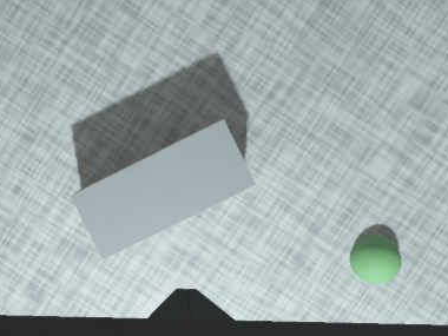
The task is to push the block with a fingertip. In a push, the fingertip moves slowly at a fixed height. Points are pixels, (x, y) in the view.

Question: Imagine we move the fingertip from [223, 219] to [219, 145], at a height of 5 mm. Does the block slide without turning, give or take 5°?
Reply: No
